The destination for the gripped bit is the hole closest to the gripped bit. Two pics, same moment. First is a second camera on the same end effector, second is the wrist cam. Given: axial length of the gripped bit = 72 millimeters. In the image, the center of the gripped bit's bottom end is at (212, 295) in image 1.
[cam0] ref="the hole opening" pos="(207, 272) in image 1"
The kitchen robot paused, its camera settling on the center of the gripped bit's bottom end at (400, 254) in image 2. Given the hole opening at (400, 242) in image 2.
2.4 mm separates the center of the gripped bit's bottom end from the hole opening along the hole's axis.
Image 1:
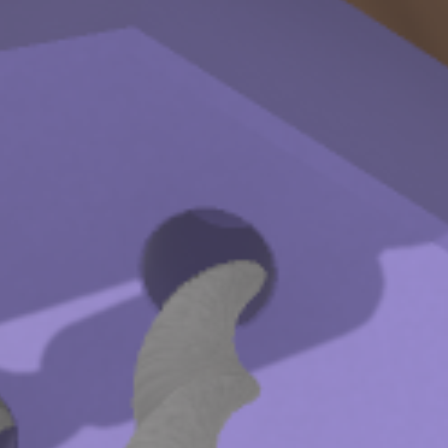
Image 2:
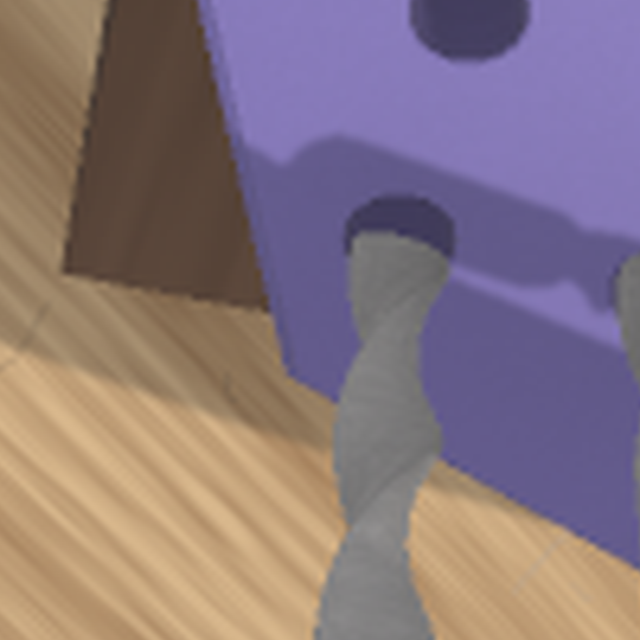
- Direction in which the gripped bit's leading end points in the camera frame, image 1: [-0.06, -0.40, 0.91]
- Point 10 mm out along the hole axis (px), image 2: (399, 330)

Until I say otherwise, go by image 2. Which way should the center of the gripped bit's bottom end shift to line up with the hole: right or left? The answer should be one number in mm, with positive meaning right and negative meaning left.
0.0
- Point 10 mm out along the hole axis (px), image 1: (193, 336)
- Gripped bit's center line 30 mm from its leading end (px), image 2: (381, 550)

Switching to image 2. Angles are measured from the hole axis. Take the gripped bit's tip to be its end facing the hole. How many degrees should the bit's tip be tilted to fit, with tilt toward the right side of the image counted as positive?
-2°

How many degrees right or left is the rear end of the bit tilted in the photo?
2° left.
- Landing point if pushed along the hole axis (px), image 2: (400, 234)
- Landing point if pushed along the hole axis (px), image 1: (216, 280)

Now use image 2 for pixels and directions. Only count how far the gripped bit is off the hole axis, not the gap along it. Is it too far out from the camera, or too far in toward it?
Too far in toward the camera, 0.7 mm.

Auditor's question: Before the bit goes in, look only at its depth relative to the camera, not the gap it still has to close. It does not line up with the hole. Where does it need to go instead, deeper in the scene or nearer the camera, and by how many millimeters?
Deeper in the scene, 0.7 mm
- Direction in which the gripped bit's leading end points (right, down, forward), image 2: [0.05, -0.57, 0.82]

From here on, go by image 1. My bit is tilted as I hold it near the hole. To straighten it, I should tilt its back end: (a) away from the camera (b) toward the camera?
a
